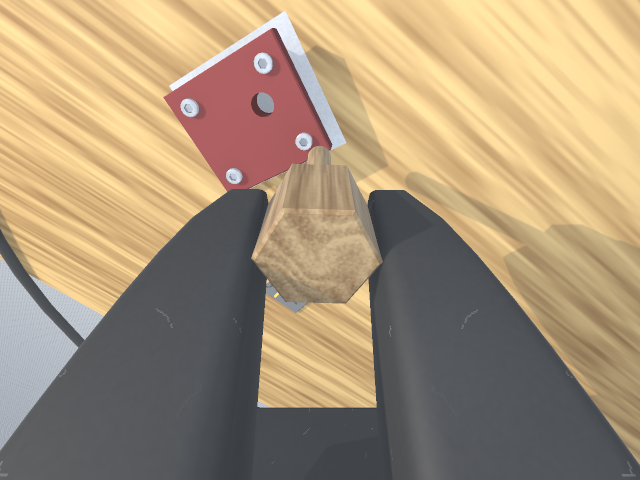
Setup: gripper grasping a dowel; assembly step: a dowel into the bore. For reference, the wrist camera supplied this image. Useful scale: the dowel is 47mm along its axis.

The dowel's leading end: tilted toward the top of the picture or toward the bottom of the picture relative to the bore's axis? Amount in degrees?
1 deg up
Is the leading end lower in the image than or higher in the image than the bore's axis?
Lower
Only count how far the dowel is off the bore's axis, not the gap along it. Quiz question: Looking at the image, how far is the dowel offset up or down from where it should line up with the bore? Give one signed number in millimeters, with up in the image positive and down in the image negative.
-11.4 mm
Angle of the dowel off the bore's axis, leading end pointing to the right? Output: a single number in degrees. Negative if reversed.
-5
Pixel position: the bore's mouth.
(262, 105)
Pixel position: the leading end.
(319, 156)
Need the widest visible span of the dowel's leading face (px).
18
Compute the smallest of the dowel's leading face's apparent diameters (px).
18
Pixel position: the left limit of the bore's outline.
(251, 104)
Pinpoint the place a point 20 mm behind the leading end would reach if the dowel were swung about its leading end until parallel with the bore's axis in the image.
(310, 185)
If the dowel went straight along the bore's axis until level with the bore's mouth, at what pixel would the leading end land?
(321, 149)
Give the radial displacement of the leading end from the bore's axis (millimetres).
19.4
